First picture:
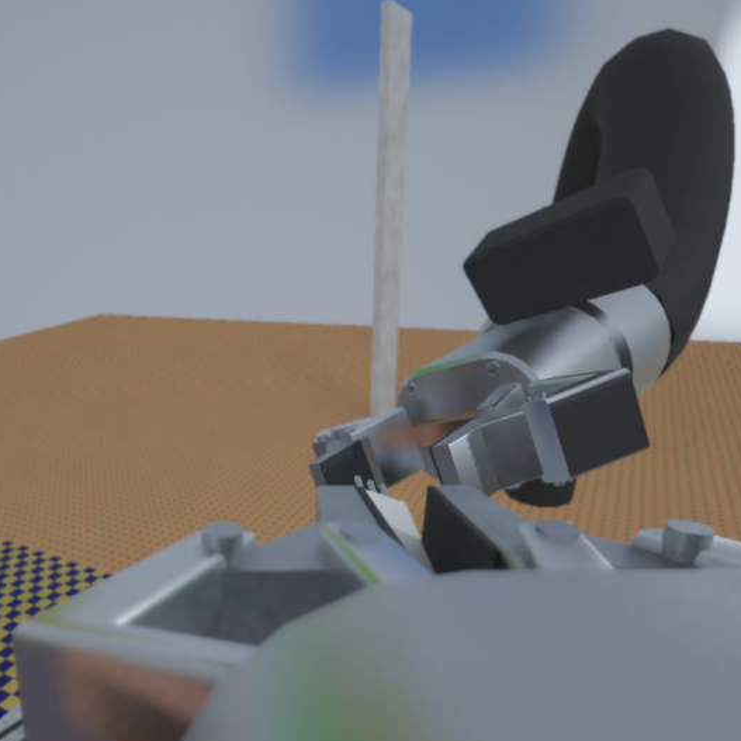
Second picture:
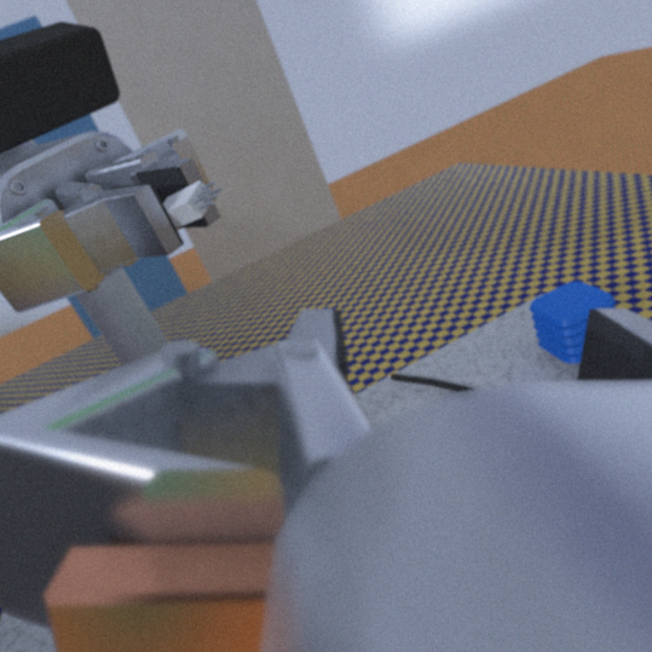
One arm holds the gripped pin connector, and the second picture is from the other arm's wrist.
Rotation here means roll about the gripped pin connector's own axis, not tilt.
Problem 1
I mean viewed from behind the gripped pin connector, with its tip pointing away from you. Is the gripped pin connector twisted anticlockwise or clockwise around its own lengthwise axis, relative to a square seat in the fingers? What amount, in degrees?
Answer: 20° clockwise
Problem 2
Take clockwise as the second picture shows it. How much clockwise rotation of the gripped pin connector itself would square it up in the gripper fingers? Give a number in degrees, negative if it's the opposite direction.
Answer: 20
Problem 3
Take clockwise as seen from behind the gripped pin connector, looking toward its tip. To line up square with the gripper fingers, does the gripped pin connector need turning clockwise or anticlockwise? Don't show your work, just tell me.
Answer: anticlockwise
